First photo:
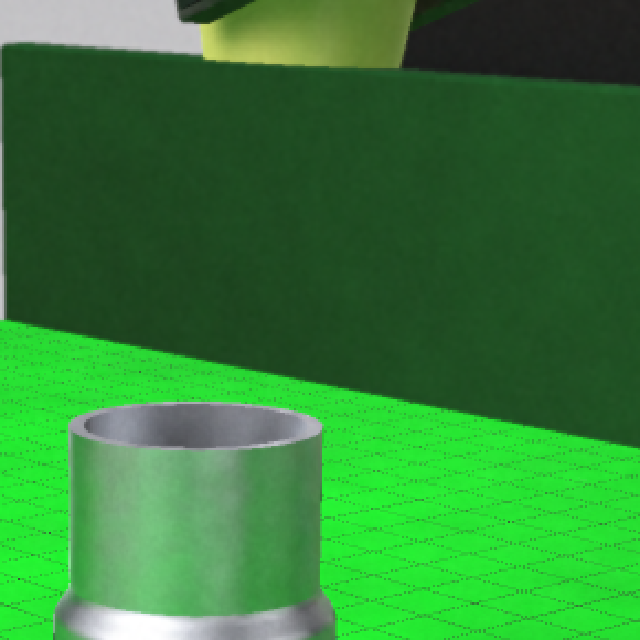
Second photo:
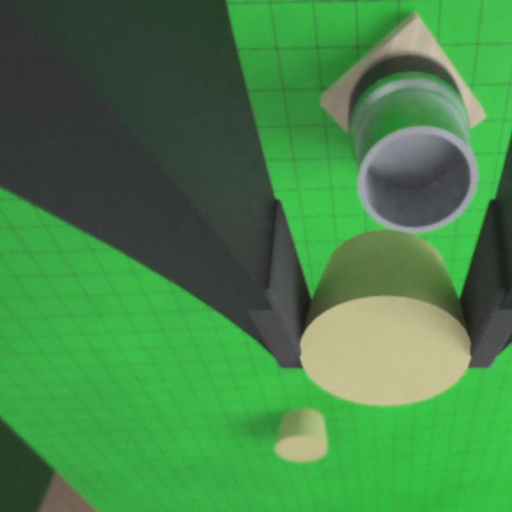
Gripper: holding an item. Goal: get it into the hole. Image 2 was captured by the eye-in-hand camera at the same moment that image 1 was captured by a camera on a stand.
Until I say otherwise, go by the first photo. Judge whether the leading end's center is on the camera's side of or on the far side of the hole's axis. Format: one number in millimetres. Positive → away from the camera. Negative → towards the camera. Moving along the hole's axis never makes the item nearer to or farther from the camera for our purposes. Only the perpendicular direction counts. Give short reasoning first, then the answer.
The first photo: leading end at [301, 63], hole at [195, 425]
The second photo: leading end at [385, 279], hole at [417, 184]
Let g be the gap along the axis, d the offset away from the first photo's camera, and s the offset to the right in the first photo
s ≈ 14.8 mm
In the first photo it looks 51.5 mm out along the axis: 0.98 g + 0.19 d = 51.5
In the second photo it looks -11.1 mm across the axis (right is positive): -0.8 d - 0.6 s = -11.1
Solving: g = 52.0 mm, d = 2.8 mm
So: +2.8
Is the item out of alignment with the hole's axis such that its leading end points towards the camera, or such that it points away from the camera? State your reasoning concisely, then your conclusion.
If it were straight, the item would be seen about 87° from end-on
It's seen about 89° from end-on
Its tail end leans 89 - 87 = 2° away from the camera, so its leading end points towards the camera
So: Towards
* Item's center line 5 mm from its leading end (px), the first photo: [303, 27]
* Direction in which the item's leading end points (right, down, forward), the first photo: [-0.05, 0.97, 0.26]
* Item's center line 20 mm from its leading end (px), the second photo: [385, 345]
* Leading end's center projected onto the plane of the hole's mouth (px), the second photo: [376, 162]
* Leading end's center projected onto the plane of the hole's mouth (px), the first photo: [296, 422]
